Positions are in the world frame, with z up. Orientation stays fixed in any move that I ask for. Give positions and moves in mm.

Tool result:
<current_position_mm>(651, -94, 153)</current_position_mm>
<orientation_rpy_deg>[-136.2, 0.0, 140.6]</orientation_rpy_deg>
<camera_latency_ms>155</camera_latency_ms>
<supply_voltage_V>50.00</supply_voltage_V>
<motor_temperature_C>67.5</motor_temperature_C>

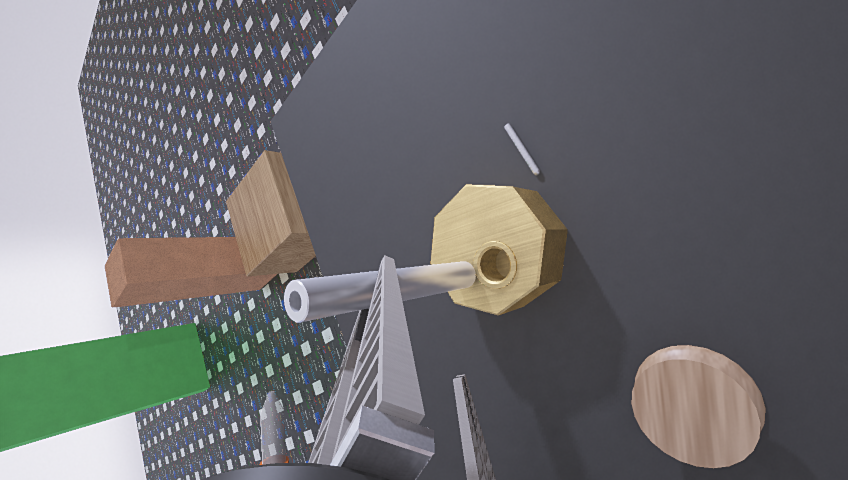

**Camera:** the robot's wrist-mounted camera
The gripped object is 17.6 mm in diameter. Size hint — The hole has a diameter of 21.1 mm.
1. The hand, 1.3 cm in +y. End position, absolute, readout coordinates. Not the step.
(651, -81, 153)
